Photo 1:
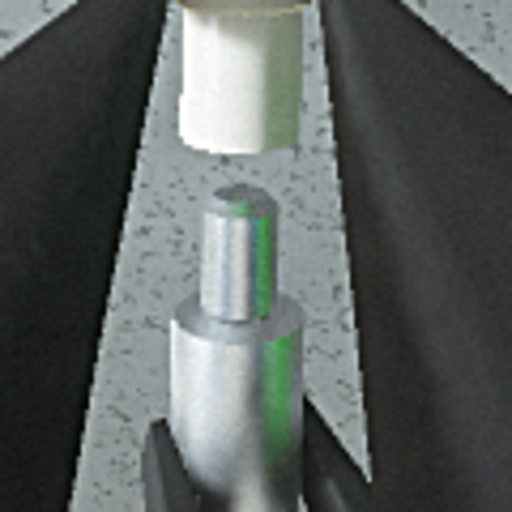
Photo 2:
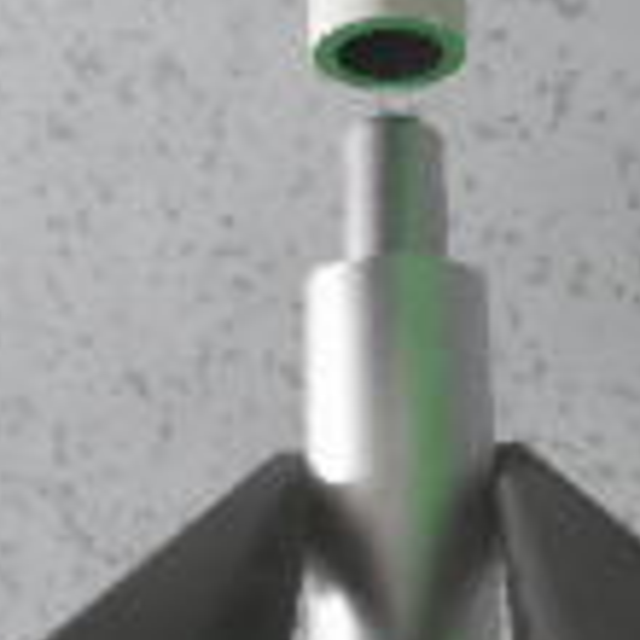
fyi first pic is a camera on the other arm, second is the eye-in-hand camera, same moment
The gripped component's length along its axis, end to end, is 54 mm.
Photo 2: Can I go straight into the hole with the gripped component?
Yes. It's lined up and straight, so push it straight in.
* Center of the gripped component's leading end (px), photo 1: [241, 193]
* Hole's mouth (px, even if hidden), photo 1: [241, 134]
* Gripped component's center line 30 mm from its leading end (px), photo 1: [237, 448]
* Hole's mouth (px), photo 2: [390, 55]
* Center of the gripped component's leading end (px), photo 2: [392, 129]
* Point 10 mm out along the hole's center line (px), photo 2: [393, 164]
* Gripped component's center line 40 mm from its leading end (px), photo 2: [405, 612]
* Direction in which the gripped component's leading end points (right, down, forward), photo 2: [-0.04, -0.95, 0.30]
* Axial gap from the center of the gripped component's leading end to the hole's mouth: 6.8 mm
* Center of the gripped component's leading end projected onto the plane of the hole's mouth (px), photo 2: [390, 55]
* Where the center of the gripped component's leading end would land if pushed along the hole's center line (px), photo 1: [241, 134]

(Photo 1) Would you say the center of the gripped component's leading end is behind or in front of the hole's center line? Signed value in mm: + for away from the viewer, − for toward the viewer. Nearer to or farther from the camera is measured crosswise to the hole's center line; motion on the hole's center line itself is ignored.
0.0
